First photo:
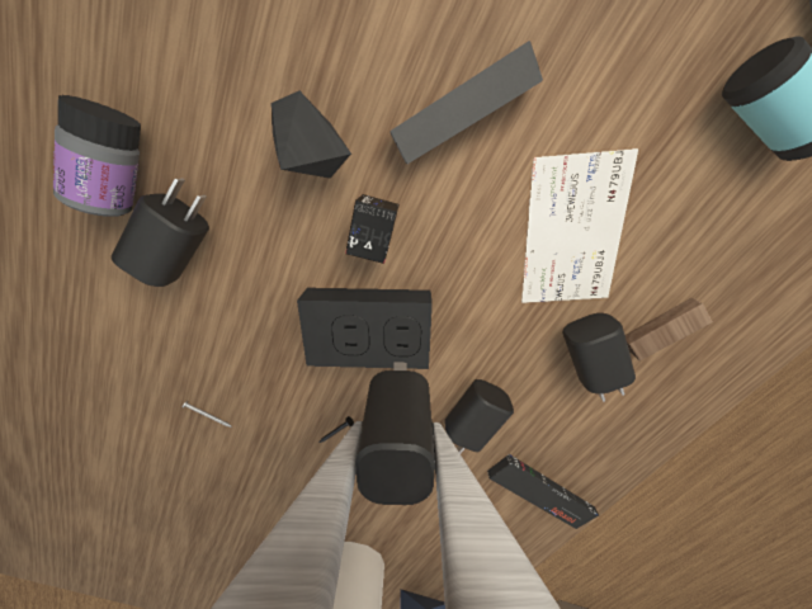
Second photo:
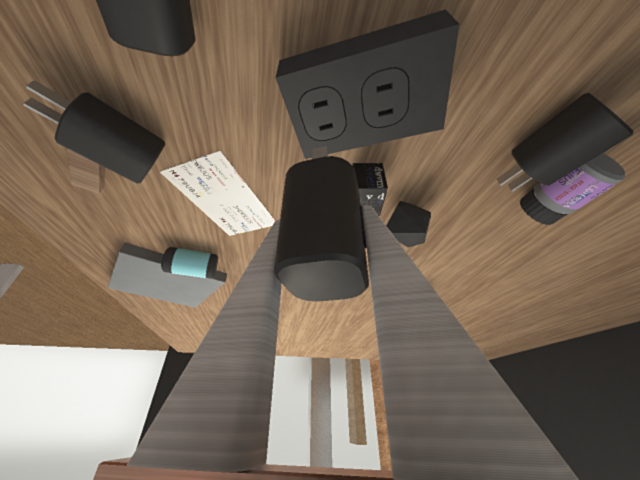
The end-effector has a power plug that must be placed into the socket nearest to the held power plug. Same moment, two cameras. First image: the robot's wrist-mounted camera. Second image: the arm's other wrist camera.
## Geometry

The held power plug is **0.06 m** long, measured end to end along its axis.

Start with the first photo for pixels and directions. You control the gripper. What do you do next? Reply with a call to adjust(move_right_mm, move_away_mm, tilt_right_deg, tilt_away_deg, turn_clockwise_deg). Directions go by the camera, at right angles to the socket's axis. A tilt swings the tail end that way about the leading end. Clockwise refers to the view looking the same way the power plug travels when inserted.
adjust(-0.2, 0.3, -1, 0, 0)
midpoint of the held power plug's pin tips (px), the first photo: (400, 373)
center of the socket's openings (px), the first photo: (402, 337)
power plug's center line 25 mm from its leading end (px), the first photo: (398, 407)
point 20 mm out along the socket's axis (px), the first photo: (401, 355)
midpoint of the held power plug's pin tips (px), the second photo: (323, 160)
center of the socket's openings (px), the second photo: (323, 116)
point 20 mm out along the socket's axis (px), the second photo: (323, 138)
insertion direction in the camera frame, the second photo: [0.00, -0.82, 0.57]
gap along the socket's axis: 36 mm
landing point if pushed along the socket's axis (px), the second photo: (322, 116)
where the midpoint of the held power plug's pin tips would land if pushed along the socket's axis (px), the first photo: (402, 337)
